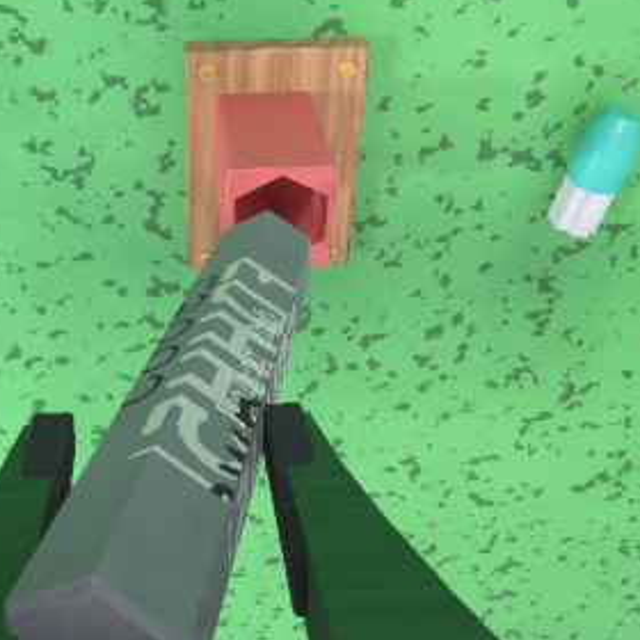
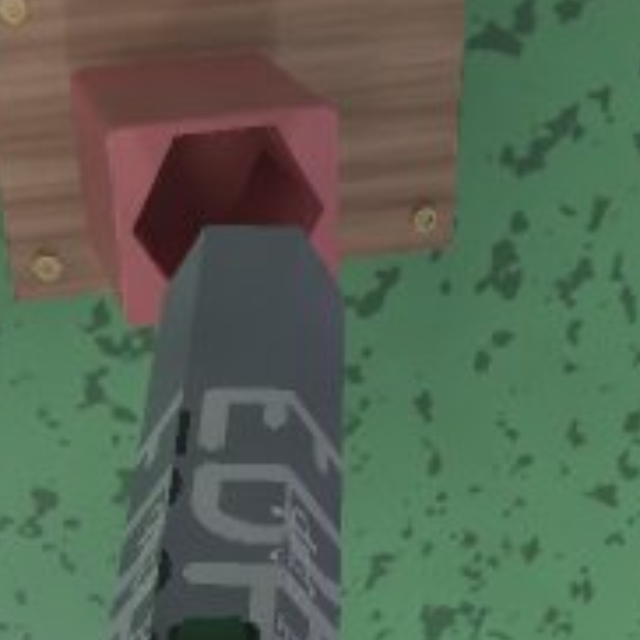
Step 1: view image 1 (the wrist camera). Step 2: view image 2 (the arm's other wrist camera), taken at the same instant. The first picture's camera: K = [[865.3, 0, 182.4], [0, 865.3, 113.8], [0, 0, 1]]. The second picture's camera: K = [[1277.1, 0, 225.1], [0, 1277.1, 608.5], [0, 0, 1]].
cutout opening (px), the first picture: (280, 219)
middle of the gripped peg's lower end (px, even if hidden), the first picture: (267, 255)
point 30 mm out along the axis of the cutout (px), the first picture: (301, 310)
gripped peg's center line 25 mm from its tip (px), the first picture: (247, 302)
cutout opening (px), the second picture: (229, 219)
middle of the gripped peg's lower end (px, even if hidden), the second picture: (254, 289)
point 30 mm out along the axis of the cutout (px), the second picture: (295, 301)
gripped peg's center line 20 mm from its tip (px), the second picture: (244, 402)
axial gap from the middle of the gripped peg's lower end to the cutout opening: 12.7 mm
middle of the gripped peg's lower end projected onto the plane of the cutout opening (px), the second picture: (229, 256)
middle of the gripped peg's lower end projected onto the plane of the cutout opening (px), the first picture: (260, 219)
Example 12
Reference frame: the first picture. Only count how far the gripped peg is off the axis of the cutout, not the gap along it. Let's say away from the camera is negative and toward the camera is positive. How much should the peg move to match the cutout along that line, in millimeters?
-1.1 mm
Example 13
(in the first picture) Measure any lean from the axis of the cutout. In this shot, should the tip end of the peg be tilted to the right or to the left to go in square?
It should be tilted to the left.
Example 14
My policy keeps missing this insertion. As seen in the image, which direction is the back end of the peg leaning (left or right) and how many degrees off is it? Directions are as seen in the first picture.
Left, 12 degrees
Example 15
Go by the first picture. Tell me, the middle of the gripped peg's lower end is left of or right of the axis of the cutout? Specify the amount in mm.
4.4 mm left
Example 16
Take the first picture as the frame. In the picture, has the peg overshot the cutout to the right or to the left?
It has overshot to the left.
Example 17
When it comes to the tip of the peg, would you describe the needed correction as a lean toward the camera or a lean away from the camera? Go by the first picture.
Toward
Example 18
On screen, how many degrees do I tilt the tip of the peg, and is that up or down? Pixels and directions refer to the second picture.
17°, down
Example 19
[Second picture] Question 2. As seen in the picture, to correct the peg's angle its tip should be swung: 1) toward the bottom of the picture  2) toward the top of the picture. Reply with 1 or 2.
1
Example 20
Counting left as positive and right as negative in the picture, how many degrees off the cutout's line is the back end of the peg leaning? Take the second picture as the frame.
16°
